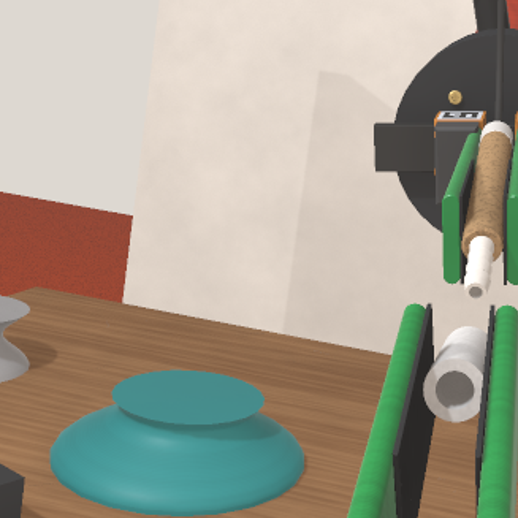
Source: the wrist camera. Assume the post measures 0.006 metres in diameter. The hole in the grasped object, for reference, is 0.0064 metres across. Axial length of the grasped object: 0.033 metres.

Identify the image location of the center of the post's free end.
(475, 292)
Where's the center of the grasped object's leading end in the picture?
(468, 352)
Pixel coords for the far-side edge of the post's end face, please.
(474, 301)
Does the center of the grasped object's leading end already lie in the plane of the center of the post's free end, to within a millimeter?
No
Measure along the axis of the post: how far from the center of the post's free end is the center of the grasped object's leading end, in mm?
18 mm
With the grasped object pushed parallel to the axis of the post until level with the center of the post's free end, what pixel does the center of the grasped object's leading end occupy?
(475, 306)
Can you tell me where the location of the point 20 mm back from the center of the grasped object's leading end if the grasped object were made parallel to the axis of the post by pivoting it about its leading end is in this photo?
(460, 412)
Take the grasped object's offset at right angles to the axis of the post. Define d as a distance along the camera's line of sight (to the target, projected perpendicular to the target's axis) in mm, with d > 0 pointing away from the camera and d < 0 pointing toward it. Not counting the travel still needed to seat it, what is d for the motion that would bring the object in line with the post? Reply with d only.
-4
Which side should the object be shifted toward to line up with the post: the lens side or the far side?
the lens side
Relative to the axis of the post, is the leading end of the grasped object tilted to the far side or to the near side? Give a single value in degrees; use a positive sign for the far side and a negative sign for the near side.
22
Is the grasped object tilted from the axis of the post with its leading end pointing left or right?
Right
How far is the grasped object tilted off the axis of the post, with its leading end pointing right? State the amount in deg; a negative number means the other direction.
3
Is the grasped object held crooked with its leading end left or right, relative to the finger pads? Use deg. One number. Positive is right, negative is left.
0
